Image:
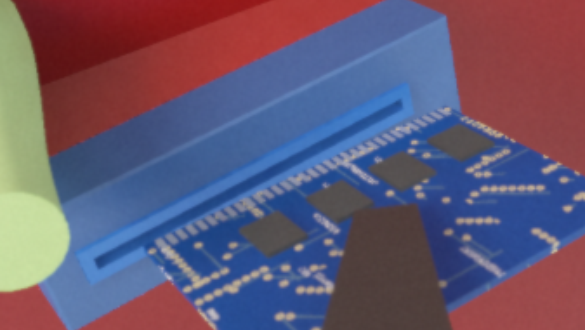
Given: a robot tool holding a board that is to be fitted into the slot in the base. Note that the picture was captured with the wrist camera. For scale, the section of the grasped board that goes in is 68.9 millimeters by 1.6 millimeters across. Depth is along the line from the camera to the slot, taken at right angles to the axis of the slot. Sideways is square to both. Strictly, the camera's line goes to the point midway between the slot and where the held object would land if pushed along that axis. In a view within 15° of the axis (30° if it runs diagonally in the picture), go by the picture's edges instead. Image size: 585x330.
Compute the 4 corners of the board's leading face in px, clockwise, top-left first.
[149, 242], [439, 107], [440, 114], [151, 249]
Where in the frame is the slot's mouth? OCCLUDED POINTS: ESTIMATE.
[259, 178]
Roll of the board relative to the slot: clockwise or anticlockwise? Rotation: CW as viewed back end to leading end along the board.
Clockwise
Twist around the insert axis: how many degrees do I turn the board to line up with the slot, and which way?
3°, counterclockwise
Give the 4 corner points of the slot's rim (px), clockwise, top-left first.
[95, 257], [400, 99], [402, 109], [100, 268]
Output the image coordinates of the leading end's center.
[305, 173]
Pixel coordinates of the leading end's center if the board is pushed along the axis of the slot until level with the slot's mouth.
[292, 163]
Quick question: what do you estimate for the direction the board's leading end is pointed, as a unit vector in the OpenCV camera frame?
[-0.56, -0.39, 0.73]
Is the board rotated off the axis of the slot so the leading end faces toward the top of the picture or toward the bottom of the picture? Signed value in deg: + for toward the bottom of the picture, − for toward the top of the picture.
1
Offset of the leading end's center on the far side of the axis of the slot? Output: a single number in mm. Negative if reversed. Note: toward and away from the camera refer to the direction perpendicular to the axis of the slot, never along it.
3.9
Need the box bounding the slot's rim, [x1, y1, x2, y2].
[95, 99, 402, 268]
